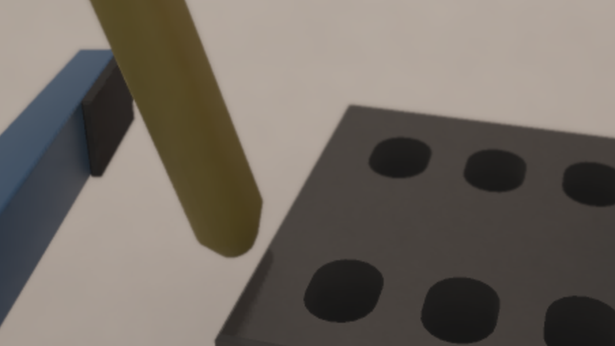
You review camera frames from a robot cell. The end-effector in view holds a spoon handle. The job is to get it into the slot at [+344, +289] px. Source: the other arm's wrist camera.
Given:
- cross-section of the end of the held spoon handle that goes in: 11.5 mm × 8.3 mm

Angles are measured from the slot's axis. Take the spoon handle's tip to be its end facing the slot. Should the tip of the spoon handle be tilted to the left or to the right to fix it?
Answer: The tip should be tilted to the left.

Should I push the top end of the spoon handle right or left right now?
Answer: Right

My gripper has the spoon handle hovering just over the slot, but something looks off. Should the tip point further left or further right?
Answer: Further left.

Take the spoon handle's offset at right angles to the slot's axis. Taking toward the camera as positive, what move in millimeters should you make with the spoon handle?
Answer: 8.7 mm

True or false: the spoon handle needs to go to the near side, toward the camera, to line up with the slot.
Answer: True

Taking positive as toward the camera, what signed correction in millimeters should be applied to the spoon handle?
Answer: +8.7 mm

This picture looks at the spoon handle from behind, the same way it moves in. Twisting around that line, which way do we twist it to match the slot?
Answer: Clockwise.

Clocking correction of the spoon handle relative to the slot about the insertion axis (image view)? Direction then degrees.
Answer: CW 3 deg

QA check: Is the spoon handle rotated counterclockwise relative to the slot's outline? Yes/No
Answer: Yes

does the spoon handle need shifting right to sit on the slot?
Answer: yes

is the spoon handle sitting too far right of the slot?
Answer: no

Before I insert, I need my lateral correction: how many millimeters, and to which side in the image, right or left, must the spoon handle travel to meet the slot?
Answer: 13.4 mm, right

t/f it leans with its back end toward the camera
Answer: true

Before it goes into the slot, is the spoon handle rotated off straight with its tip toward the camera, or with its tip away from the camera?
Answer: It's rotated with its tip away from the camera.

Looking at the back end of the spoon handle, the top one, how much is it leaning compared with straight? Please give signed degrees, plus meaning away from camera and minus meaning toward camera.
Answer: -3°
